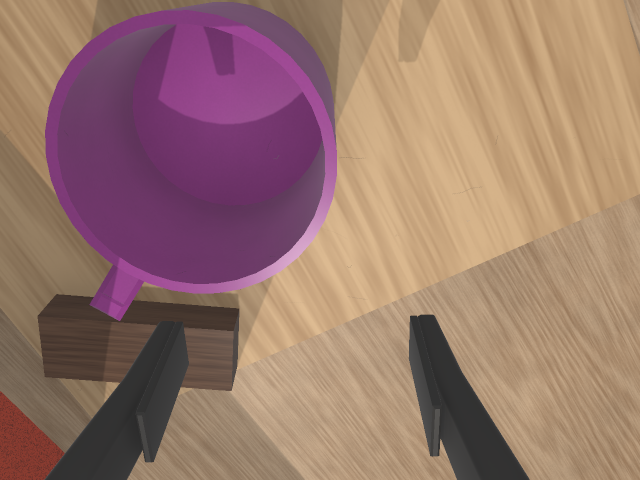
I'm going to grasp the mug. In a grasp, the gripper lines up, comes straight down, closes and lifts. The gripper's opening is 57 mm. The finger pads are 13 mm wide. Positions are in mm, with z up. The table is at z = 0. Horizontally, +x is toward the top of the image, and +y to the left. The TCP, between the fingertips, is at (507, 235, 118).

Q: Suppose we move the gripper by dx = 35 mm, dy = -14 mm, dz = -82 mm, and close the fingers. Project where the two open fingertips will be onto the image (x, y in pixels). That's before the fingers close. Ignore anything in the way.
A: (264, 135) and (423, 129)

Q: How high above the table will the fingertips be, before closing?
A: 37 mm

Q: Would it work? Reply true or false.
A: true

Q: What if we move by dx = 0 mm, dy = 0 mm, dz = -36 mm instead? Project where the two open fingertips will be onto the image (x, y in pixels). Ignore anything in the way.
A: (211, 278) and (394, 273)

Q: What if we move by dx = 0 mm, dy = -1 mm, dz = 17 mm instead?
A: (173, 383) and (421, 377)

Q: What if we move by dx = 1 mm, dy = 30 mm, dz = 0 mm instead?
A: (69, 339) and (291, 334)

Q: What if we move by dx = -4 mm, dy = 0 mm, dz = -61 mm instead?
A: (224, 255) and (386, 251)

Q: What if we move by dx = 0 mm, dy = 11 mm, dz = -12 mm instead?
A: (156, 317) and (362, 312)

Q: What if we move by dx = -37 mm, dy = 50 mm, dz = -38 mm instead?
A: (73, 371) and (239, 367)
